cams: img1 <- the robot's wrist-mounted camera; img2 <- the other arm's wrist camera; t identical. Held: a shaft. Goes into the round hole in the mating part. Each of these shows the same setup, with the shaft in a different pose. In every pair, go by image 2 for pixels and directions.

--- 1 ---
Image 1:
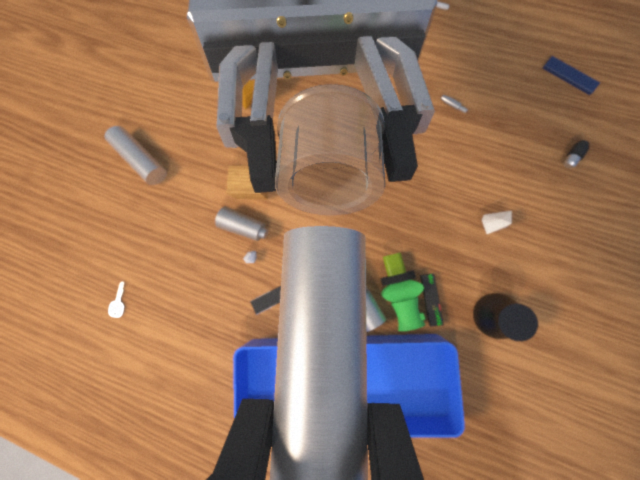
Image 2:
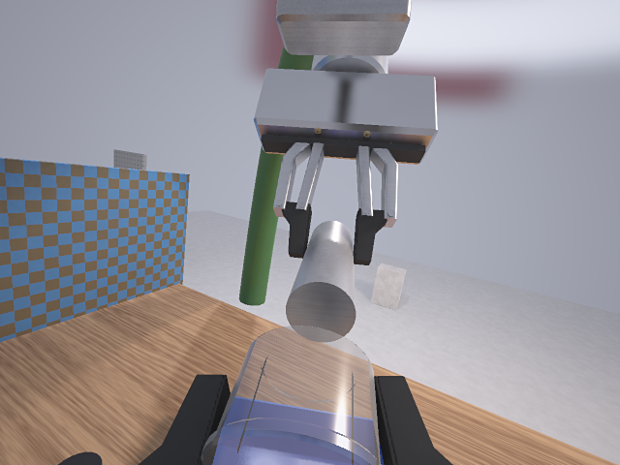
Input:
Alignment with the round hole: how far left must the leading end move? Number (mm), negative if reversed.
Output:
1
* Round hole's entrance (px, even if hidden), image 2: (308, 371)
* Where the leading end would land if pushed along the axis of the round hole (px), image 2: (313, 363)
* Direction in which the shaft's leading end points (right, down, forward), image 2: [-0.13, 0.32, -0.94]

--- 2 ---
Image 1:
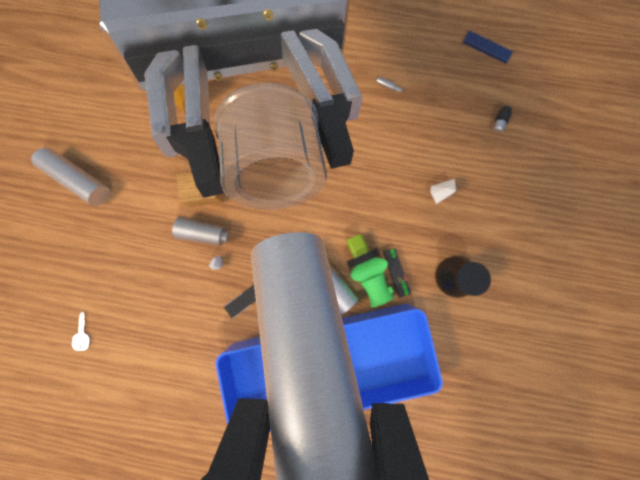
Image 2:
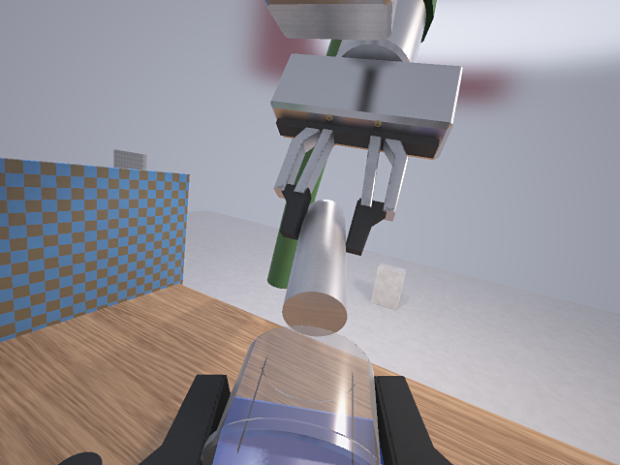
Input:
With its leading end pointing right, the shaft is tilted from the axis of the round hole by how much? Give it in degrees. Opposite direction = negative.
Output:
2
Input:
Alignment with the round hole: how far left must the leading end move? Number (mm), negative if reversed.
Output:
-1
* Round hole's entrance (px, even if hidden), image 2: (308, 371)
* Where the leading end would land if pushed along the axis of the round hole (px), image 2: (304, 376)
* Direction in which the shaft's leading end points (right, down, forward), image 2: [-0.10, 0.54, -0.84]

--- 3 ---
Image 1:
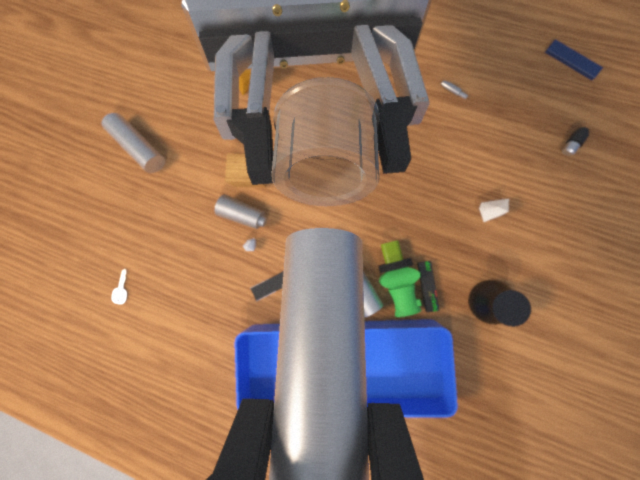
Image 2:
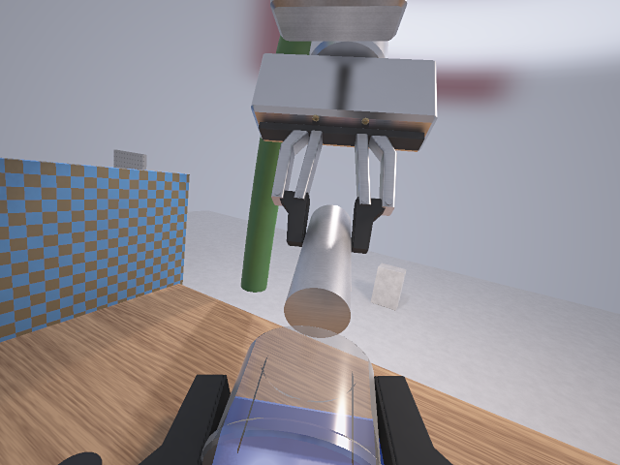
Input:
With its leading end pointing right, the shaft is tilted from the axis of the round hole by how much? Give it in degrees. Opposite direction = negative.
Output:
0
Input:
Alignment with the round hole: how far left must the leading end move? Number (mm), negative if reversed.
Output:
0
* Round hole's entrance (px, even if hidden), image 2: (308, 371)
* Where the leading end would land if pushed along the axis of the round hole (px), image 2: (308, 371)
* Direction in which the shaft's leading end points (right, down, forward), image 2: [-0.13, 0.47, -0.87]

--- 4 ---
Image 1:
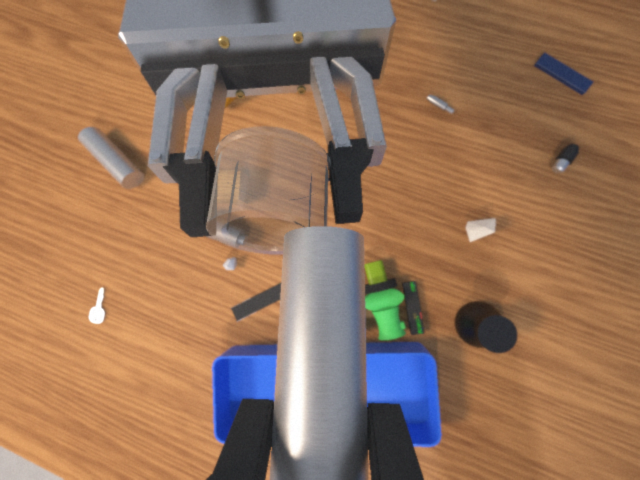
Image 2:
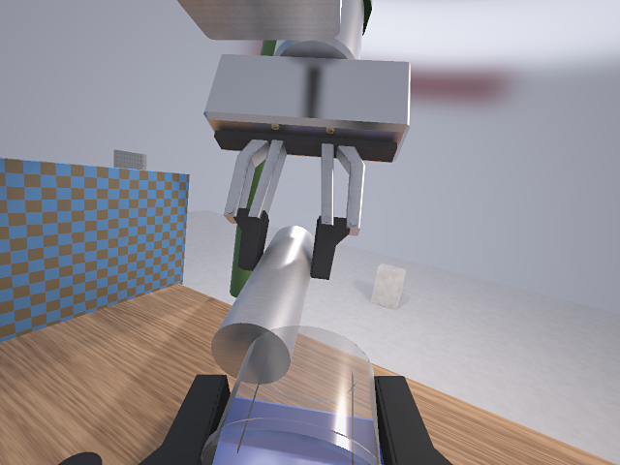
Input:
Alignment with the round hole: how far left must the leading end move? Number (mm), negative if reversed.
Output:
-22
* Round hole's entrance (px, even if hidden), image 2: (308, 371)
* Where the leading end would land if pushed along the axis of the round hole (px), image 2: (249, 358)
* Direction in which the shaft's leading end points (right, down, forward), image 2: [-0.13, 0.39, -0.91]
